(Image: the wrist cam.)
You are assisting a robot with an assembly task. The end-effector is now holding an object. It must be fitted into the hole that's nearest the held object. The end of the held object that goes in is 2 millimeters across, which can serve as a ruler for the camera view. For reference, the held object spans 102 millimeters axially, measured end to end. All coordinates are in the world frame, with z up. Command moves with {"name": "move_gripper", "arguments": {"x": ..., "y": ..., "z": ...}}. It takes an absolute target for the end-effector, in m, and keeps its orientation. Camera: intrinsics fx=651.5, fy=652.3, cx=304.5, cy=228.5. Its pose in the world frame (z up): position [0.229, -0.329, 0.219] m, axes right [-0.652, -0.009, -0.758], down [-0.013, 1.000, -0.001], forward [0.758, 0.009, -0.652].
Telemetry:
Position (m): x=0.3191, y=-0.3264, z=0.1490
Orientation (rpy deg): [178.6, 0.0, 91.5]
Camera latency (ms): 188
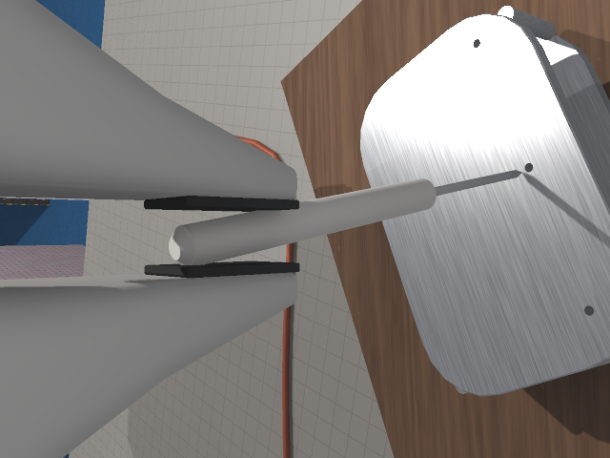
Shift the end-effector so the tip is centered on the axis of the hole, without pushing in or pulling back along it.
{"name": "move_gripper", "arguments": {"x": 0.3172, "y": -0.3276, "z": 0.1490}}
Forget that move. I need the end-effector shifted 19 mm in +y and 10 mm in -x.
{"name": "move_gripper", "arguments": {"x": 0.3091, "y": -0.3074, "z": 0.1490}}
